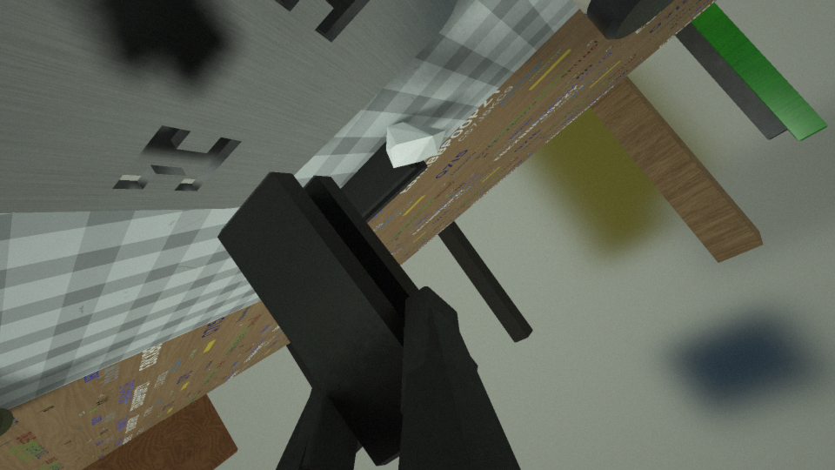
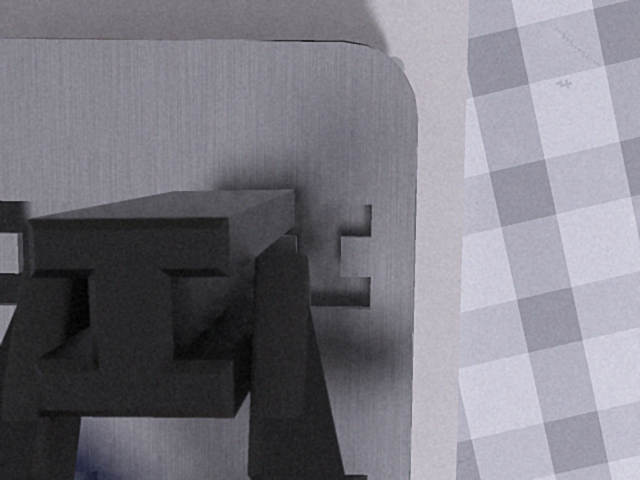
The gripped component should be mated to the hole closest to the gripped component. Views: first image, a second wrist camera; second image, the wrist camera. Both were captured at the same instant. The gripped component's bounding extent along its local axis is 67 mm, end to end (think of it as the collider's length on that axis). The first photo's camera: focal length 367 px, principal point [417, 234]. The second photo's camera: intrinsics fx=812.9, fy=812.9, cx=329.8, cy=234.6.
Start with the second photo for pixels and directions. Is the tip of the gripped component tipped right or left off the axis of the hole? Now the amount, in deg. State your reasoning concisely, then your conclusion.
Tip at [236, 249]
50 mm back along its center line: [167, 295]
If it were straight, that would be at [191, 296]
The difference has a component of 24.4 px left
At about 7.54 px/mm, that's 24.4 / 7.54 = 3.2 mm
Its rear end leans asin(3.2 / 50) = 4° that way, so its tip points right
=> Right, 4°
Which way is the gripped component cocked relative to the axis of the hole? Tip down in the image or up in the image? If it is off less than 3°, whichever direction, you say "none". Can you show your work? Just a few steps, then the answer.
Tip at [236, 249]
50 mm back along its center line: [167, 295]
If it were straight, that would be at [191, 296]
The difference has a component of 0.6 px up in the image
At about 7.45 px/mm, that's 0.6 / 7.45 = 0.1 mm
Its rear end leans asin(0.1 / 50) = 0° that way
=> none
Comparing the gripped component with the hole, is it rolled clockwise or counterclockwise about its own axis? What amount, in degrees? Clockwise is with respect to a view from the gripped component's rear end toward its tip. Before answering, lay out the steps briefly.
Across its tip, its midline runs from [235, 196] to [238, 302]
Matched to the hole, that would run from [236, 196] to [236, 302]
So it's rolled about 1° counterclockwise
=> Counterclockwise, 1°
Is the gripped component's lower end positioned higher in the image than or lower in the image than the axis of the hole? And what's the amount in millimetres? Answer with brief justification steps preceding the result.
Tip at [236, 249], hole at [318, 256]
Gap along the axis ≈ 24.6 mm
Pushed straight in, it lands at [249, 236]
Its miss has a component of 20.6 px up in the image
Scale that way ≈ 4.44 px/mm
Offset = 20.6 / 4.44 = 4.6 mm
=> Higher, 4.6 mm
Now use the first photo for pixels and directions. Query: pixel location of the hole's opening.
[181, 163]
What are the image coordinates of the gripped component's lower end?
[275, 201]
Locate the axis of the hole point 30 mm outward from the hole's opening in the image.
[237, 253]
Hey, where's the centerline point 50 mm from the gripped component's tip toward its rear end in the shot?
[391, 358]
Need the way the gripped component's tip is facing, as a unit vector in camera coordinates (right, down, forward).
[-0.62, -0.77, 0.15]
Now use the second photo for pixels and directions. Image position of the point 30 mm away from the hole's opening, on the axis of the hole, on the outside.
[315, 277]
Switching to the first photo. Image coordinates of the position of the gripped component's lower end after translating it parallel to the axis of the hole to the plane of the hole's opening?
[228, 128]
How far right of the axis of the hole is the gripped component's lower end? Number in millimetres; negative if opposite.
14.8
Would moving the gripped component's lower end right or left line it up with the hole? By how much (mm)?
Left, 14.8 mm
